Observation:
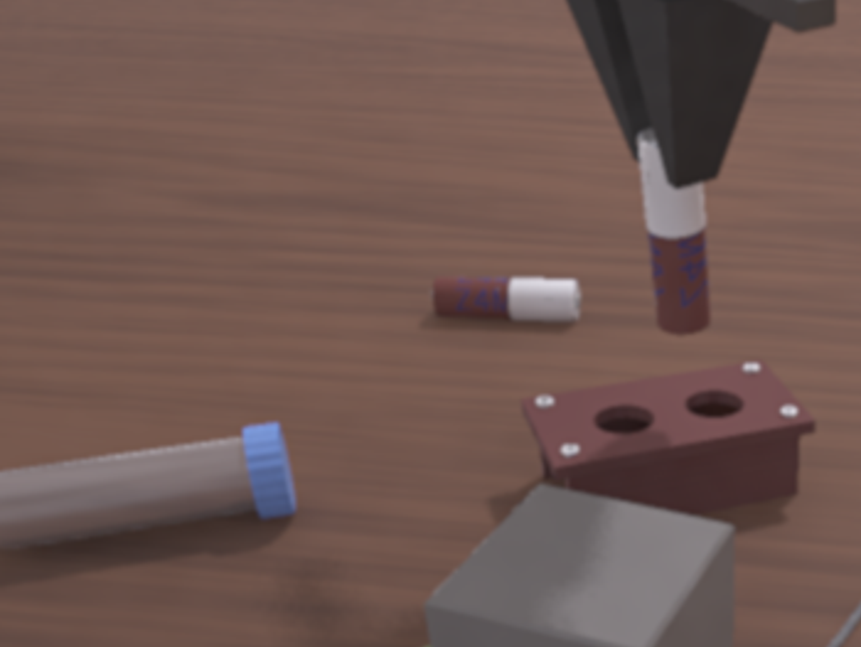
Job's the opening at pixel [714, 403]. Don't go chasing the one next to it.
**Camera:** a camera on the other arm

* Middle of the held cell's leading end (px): (684, 322)
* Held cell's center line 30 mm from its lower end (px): (675, 214)
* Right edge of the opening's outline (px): (744, 403)
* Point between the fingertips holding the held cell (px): (674, 170)
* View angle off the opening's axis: 62°
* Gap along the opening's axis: 26.5 mm
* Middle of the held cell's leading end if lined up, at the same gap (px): (713, 315)
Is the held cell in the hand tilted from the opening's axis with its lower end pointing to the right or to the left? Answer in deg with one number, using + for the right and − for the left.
+3
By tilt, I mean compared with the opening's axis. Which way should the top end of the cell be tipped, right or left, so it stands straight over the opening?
It should be tipped right.
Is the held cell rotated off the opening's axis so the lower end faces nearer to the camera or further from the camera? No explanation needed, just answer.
Further
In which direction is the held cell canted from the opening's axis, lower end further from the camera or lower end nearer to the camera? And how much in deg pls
Further, 5°
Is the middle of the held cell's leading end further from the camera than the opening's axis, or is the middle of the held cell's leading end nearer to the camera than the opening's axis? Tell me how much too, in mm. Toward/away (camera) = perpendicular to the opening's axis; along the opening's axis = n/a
Nearer, 4.8 mm
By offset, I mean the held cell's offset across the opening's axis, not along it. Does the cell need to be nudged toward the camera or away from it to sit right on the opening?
Away from it
